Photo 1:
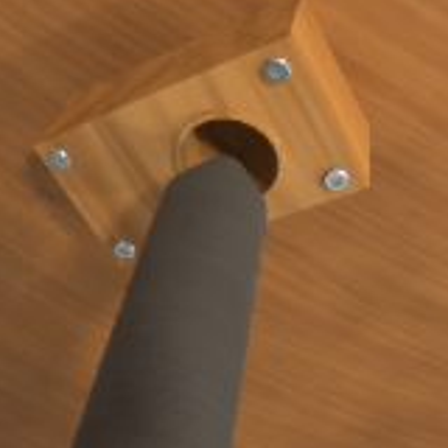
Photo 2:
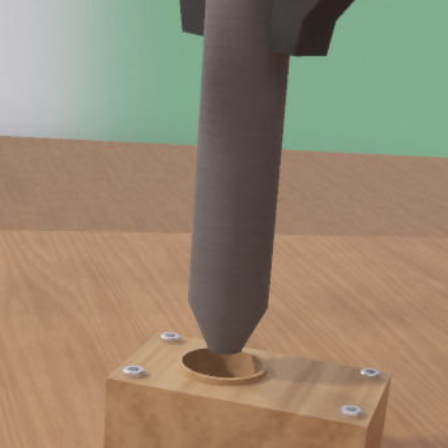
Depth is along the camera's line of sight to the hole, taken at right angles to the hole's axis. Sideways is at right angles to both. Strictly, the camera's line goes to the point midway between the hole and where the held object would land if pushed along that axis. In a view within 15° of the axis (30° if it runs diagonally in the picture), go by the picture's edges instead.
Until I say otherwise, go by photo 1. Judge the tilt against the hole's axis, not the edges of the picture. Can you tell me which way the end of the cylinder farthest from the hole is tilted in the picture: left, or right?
Right
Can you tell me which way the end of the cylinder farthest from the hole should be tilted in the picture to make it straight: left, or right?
Left
